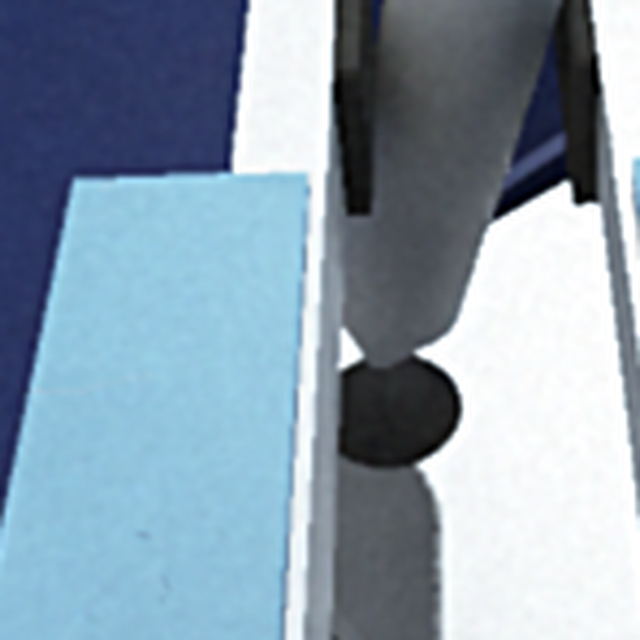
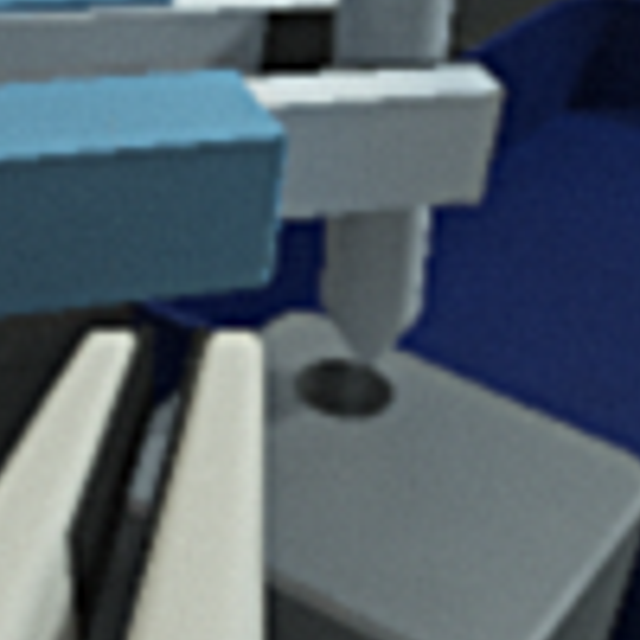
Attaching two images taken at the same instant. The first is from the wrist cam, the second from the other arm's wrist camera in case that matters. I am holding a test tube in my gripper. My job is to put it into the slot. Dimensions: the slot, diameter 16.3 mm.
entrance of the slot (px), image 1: (390, 408)
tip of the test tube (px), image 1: (379, 353)
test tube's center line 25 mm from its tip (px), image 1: (412, 227)
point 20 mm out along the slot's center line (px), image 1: (378, 283)
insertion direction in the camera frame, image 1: [0.05, 0.79, 0.61]
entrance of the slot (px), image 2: (343, 388)
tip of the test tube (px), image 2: (366, 357)
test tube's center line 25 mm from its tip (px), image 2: (375, 247)
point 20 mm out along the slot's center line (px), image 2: (361, 282)
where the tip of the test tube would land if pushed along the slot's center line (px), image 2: (362, 381)
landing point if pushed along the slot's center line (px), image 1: (382, 382)

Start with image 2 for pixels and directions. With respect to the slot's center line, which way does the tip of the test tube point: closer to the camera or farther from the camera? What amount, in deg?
15 degrees farther

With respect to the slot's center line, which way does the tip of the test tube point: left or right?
right

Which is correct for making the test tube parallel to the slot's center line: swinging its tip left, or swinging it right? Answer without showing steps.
left

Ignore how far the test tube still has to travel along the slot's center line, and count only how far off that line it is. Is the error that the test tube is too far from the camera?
Yes

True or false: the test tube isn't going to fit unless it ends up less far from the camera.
True
